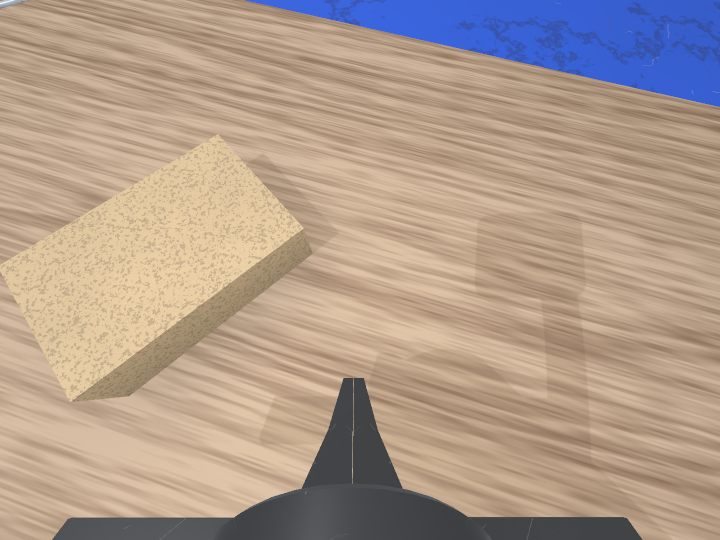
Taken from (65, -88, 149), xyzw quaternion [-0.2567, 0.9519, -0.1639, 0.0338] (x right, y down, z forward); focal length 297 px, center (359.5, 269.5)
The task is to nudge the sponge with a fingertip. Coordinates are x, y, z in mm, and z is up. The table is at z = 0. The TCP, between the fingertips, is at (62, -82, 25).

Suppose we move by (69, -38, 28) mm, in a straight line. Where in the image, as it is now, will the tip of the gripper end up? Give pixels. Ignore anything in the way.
(243, 199)

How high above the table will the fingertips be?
53 mm

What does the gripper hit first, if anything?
Nothing
